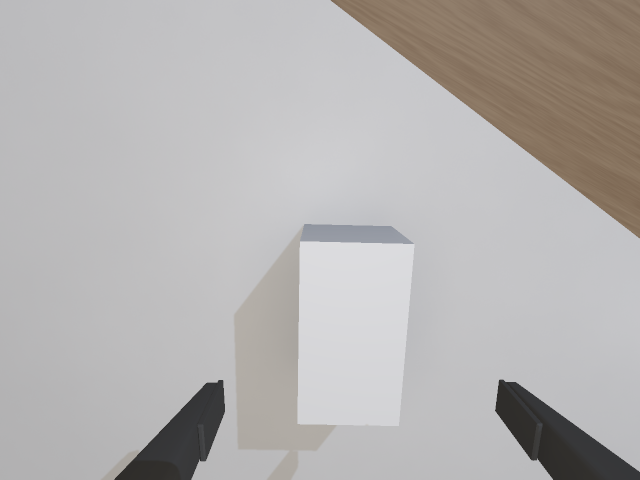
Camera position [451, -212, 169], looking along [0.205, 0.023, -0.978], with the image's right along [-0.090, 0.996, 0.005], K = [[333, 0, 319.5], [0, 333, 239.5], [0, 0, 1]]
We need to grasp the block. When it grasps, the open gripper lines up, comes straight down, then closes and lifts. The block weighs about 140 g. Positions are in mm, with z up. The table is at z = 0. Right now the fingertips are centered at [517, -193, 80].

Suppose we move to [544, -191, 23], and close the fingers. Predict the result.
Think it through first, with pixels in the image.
Open fingertips: [258, 367] and [427, 366]
Their height above the table: 23 mm
Way in: clear.
The fingers overlap it by 20 mm from their tips.
Width at the pads: 44 mm
Once gripped, the pads press on it head-on.
Weight: about 140 g
Center of mass: [348, 317], 25 mm horizontally from the middle of where it's gripped
The pads can hold that.
Answer: It's held firmly, and lifts cleanly.

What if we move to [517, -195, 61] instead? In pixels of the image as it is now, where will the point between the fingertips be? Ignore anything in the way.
[348, 359]

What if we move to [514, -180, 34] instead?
[379, 321]

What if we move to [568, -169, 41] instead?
[390, 441]

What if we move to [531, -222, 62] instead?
[271, 390]

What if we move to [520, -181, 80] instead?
[399, 407]

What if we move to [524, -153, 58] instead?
[459, 381]
